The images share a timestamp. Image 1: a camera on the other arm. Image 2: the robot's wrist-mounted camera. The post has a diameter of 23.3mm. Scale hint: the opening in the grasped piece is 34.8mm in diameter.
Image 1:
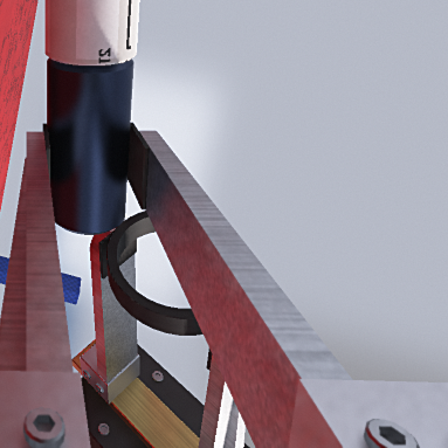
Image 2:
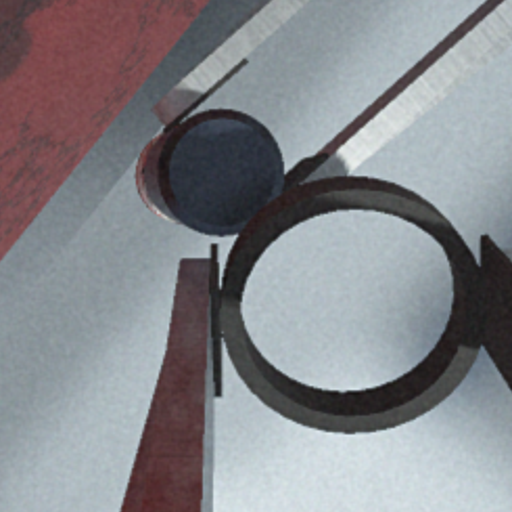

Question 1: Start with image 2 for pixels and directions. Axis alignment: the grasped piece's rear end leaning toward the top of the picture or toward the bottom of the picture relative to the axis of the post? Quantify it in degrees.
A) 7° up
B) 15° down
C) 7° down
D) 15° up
B

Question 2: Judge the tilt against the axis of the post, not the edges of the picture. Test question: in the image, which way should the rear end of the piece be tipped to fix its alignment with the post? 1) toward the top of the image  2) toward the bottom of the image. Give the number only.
1

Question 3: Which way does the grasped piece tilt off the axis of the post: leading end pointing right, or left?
Right

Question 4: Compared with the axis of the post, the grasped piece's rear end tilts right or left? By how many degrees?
Left, 7°

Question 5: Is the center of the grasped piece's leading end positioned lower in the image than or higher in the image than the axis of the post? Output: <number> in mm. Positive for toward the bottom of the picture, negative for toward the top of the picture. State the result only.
20.4

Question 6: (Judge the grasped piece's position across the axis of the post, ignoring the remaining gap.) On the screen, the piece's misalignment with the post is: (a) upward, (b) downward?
(b) downward

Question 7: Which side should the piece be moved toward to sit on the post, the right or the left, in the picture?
left

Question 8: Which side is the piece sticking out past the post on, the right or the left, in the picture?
right
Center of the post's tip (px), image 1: [85, 216]
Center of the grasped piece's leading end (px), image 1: [174, 257]
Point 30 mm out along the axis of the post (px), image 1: [83, 296]
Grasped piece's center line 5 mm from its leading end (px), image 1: [174, 267]
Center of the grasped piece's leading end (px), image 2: [345, 295]
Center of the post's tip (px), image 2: [222, 172]
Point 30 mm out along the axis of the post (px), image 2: [250, 170]
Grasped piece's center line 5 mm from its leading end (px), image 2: [349, 307]
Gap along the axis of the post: 14.1 mm
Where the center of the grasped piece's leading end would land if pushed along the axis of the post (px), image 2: [324, 285]
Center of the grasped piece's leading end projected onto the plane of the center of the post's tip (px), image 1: [178, 217]

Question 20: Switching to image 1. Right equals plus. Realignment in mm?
-26.9 mm

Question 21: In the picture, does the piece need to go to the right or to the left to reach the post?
It needs to go to the left.
